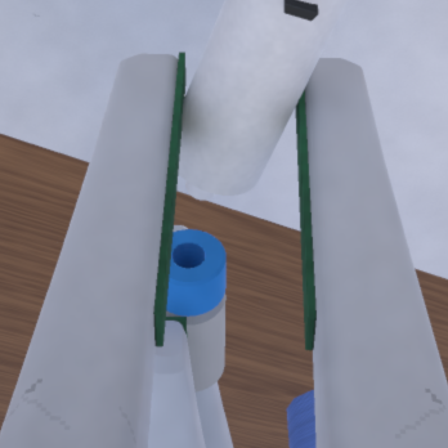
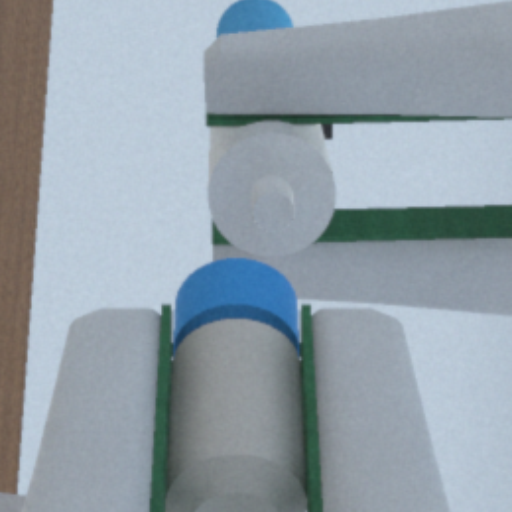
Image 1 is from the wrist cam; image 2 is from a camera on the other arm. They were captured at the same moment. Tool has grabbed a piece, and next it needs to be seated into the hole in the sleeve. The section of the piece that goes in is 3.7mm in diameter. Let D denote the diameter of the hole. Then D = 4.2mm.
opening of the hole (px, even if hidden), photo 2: [236, 304]
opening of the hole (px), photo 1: [188, 254]

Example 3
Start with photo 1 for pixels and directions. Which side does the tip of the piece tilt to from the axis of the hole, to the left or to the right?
left
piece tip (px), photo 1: [200, 189]
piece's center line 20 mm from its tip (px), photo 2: [267, 154]
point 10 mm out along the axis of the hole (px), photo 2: [236, 230]
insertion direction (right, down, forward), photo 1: [-0.01, 0.80, 0.60]
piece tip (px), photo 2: [273, 212]
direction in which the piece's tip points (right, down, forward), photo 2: [0.01, 0.32, -0.95]

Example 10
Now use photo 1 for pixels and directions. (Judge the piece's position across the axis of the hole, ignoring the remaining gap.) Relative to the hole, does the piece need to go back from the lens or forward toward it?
Back from the lens, 3.3 mm.

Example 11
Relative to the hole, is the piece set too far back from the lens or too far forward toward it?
Too far forward toward the lens, 3.3 mm.
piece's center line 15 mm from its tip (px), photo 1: [242, 94]
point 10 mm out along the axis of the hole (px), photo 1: [187, 199]
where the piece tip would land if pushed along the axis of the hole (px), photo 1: [200, 274]
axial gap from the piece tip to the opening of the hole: 0.0150 m
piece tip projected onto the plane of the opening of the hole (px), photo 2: [277, 319]

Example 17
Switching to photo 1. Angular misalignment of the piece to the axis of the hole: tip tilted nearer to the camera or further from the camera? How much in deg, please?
0 degrees

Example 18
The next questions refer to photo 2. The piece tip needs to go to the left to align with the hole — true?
yes

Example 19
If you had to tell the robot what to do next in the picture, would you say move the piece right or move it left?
I'd say move it left.

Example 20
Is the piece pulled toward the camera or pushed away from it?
pushed

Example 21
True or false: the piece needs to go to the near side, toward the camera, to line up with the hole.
True
